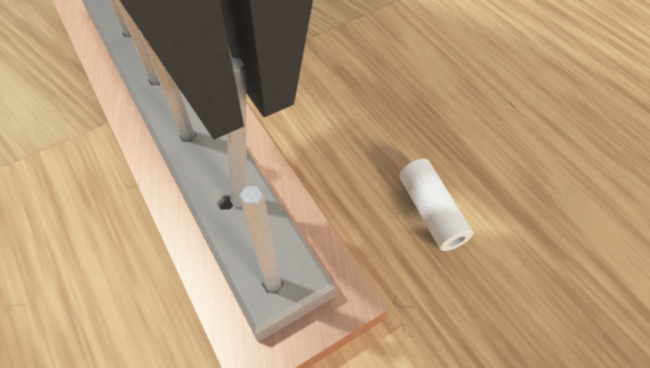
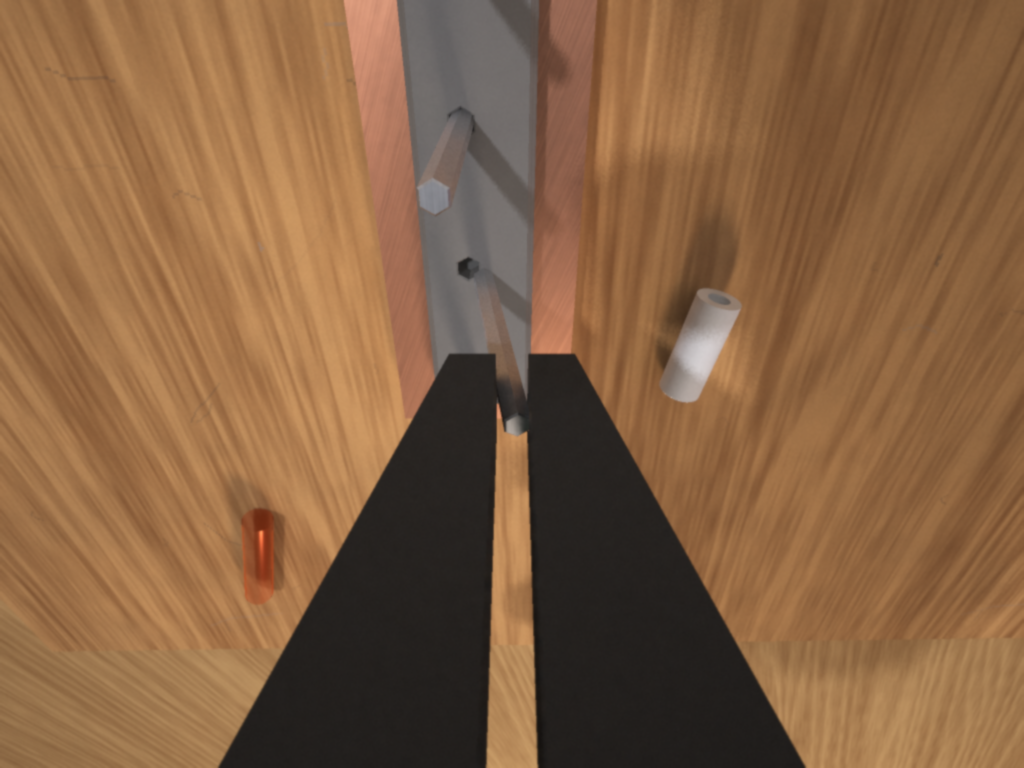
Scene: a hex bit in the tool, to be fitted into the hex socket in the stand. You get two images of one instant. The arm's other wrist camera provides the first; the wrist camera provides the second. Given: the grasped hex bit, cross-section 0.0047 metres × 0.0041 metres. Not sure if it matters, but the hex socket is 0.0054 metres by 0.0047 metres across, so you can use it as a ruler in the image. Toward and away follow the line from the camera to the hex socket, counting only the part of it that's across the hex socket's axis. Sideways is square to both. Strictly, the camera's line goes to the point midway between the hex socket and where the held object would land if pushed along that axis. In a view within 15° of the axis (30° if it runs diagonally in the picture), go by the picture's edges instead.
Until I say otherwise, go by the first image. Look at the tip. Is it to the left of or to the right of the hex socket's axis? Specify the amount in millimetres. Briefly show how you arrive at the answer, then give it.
Tip at (238, 201), hex socket at (226, 202)
Gap along the axis ≈ 0.4 mm
Pushed straight in, it lands at (238, 202)
Its miss has a component of 11.9 px to the right
Scale that way ≈ 3.43 px/mm
Offset = 11.9 / 3.43 = 3.5 mm
=> Right, 3.5 mm
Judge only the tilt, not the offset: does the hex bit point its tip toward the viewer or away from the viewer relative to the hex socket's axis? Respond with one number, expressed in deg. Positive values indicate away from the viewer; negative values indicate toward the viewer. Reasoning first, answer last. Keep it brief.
Tip at (238, 201)
50 mm back along its center line: (234, 67)
If it were straight, that would be at (202, 77)
The difference has a component of 3.3 px away from the viewer
At about 3.37 px/mm, that's 3.3 / 3.37 = 1.0 mm
Its rear end leans asin(1.0 / 50) = 1° that way, so its tip points toward the viewer
=> -1
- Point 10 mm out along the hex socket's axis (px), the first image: (220, 184)
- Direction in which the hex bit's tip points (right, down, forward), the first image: [-0.13, 0.60, 0.79]
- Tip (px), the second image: (483, 277)
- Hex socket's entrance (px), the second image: (468, 269)
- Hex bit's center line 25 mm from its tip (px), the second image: (496, 335)
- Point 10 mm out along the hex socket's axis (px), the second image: (465, 289)
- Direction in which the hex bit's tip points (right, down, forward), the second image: [-0.14, -0.58, 0.80]
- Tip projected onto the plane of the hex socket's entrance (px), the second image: (483, 276)
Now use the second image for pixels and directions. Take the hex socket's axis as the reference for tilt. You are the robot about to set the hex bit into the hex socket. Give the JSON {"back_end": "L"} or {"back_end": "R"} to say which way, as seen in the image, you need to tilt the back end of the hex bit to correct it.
{"back_end": "L"}
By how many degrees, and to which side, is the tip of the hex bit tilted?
8° to the left
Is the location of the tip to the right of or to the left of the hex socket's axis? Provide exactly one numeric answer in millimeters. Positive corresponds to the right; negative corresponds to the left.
3.4
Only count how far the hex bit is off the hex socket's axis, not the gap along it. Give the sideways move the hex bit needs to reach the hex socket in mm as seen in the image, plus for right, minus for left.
-3.4 mm
